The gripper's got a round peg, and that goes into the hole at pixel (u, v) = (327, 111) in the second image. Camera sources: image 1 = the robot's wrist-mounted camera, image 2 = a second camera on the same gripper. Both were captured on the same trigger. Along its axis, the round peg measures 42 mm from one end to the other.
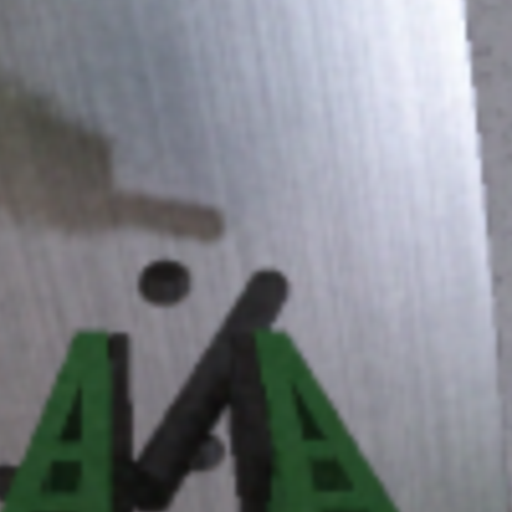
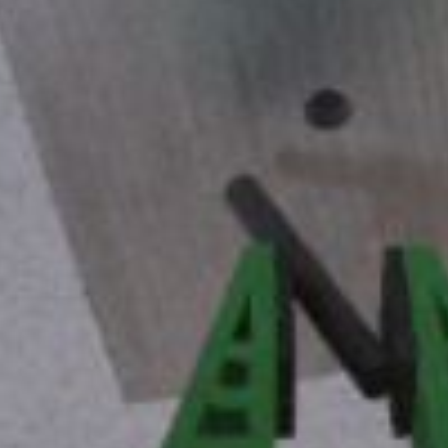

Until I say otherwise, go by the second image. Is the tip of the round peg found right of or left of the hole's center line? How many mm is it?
left, 12 mm

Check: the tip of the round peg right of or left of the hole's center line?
left

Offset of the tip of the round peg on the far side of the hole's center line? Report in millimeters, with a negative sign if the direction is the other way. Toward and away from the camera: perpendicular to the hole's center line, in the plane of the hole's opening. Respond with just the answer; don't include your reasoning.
5
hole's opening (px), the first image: (165, 284)
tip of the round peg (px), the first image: (269, 287)
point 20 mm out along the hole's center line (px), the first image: (171, 368)
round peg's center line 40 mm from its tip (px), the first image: (152, 482)
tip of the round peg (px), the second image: (242, 191)
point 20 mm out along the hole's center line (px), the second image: (334, 188)
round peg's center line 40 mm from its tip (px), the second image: (374, 372)
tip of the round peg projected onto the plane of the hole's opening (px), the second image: (243, 148)
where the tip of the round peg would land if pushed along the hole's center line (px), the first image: (259, 242)
